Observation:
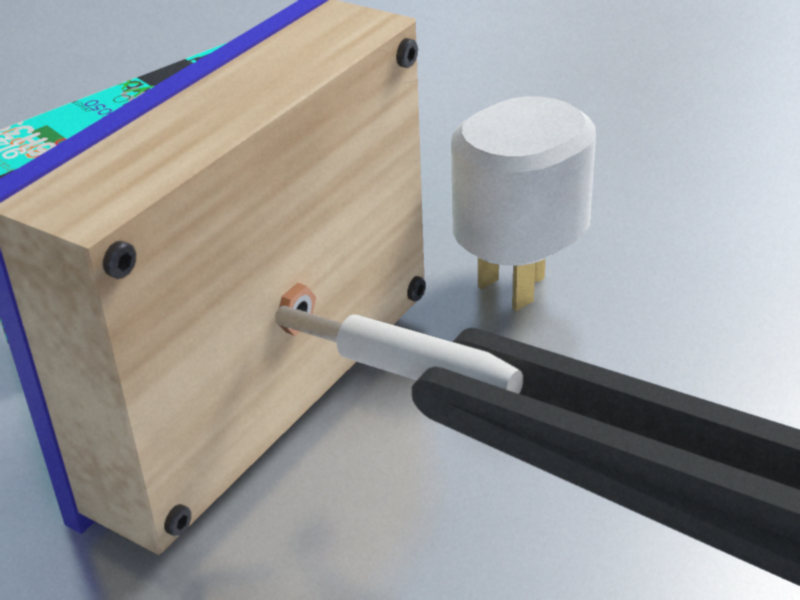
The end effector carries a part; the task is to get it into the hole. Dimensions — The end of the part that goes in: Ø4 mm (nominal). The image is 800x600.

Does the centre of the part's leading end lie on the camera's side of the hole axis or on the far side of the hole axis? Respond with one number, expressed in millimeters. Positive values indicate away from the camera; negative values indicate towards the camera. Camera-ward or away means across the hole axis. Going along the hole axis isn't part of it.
-8
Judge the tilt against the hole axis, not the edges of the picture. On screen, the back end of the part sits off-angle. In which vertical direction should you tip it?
Down
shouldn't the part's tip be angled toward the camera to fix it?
yes
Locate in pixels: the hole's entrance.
(301, 311)
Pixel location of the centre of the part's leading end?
(279, 314)
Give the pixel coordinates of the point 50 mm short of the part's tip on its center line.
(492, 379)
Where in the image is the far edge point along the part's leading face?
(283, 316)
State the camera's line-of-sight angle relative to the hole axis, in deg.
59°
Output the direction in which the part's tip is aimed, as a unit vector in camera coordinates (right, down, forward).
[-0.81, -0.22, 0.54]
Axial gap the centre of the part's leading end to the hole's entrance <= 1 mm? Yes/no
Yes
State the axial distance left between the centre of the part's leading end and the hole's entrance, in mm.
0 mm
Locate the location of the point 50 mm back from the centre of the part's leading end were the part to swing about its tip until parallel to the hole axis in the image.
(498, 399)
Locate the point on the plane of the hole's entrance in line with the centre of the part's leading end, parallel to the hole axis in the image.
(278, 314)
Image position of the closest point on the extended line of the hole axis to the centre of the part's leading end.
(302, 311)
